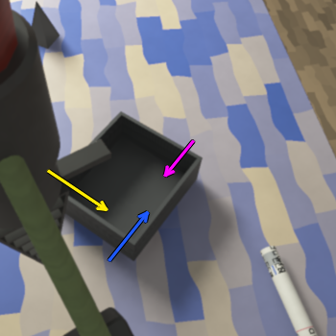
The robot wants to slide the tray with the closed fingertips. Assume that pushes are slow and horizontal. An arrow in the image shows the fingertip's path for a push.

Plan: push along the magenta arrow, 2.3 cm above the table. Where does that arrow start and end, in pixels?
From [192, 141] to [165, 175]

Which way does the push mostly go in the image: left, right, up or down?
down

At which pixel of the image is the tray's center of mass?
[127, 185]

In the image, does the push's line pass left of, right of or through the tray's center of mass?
Right of it

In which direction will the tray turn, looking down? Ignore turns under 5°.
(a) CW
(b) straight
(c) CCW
a
